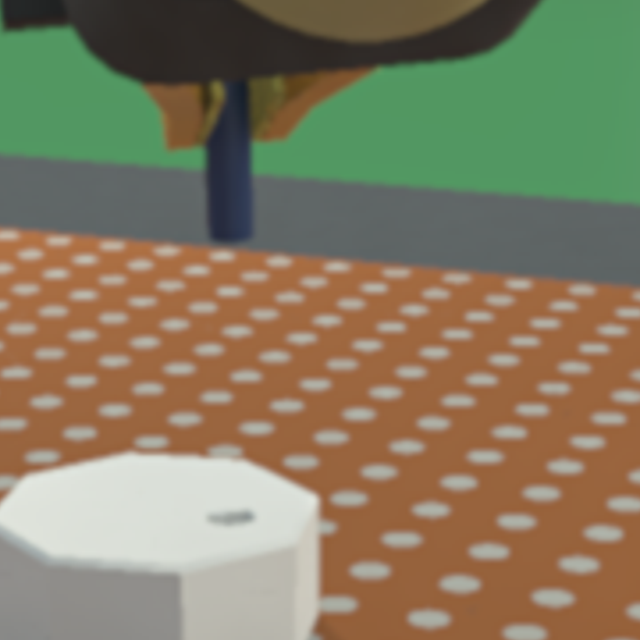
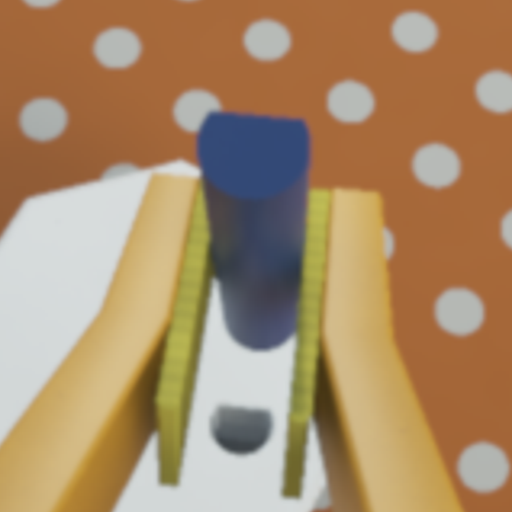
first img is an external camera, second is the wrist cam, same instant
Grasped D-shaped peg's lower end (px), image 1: [231, 235]
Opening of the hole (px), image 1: [230, 516]
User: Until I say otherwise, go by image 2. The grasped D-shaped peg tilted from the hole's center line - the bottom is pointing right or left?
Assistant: Right
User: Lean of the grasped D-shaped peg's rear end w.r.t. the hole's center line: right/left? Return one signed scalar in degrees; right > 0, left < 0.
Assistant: -3
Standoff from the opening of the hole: 0.0685 m
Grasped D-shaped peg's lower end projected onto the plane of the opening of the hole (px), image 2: [246, 425]
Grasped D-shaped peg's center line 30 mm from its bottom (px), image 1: [225, 105]
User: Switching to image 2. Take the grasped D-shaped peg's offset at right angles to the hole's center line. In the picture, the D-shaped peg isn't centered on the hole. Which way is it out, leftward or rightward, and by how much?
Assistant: Rightward, 1.0 mm
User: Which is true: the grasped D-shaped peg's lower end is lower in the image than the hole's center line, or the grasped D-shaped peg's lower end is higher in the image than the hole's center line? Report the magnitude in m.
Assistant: Lower, 0.0001 m
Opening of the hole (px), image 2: [241, 424]
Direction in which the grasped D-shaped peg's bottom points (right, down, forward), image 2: [-0.02, 0.48, 0.88]
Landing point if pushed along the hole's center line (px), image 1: [234, 515]
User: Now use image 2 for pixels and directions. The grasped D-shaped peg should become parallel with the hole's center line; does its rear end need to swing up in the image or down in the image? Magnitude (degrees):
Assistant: Up, 4 degrees
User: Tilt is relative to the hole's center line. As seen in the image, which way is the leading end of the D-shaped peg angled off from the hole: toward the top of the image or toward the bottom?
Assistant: top
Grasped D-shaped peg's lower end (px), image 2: [261, 314]
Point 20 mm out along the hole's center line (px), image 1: [229, 437]
